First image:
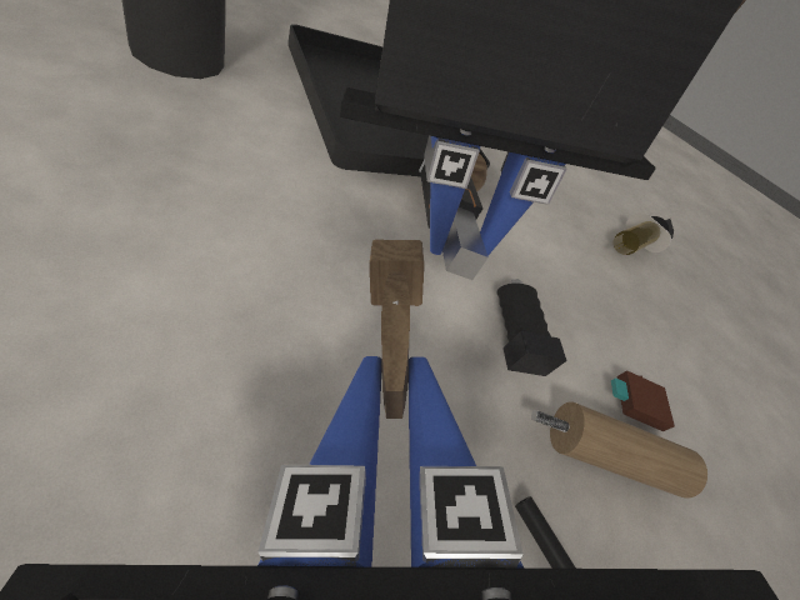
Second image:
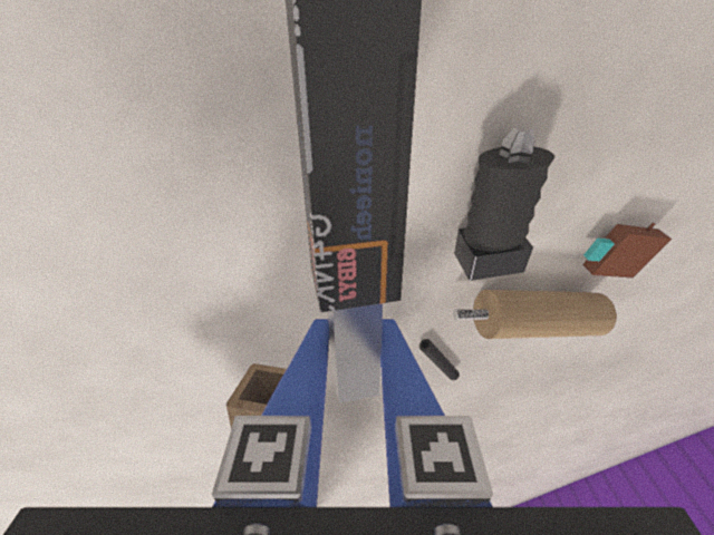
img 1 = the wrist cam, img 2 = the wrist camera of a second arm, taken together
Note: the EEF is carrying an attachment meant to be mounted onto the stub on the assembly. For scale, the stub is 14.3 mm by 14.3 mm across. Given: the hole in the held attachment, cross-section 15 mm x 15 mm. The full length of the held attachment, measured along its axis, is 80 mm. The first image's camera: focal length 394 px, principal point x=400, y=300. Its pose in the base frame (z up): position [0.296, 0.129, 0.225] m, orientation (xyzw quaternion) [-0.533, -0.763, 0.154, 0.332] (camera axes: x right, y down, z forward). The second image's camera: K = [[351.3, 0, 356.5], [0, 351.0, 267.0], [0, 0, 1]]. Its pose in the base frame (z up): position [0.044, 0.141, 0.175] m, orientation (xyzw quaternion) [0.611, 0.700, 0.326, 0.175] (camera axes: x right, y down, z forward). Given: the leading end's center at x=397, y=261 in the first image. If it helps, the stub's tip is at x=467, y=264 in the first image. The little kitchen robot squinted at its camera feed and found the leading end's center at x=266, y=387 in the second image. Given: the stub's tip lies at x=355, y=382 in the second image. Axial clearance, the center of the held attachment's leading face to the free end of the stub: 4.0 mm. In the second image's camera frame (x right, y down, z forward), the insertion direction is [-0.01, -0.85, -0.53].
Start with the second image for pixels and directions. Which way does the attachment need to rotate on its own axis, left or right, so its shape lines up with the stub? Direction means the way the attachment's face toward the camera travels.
Right
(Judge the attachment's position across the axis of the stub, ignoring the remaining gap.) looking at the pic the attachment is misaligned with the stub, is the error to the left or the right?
to the left
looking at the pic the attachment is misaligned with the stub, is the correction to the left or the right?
to the right
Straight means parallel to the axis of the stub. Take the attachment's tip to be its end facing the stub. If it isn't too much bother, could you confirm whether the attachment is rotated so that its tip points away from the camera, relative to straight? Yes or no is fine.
Yes
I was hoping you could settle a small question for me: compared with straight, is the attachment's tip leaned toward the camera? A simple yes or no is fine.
No
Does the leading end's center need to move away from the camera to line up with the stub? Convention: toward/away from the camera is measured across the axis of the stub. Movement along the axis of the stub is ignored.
No
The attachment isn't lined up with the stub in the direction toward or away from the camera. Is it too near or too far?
Too far
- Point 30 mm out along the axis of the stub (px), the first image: x=478, y=307
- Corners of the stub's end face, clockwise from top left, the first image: x=461, y=247, x=488, y=257, x=472, y=280, x=446, y=271
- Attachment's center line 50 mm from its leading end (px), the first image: x=395, y=334
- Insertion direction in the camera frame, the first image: [-0.02, -0.65, 0.76]
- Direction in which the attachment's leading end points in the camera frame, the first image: [0.00, -0.58, 0.82]
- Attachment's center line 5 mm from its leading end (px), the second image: x=267, y=396
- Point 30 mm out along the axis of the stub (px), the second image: x=356, y=432
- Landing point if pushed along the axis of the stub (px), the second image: x=264, y=379
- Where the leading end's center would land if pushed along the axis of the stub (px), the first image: x=396, y=256
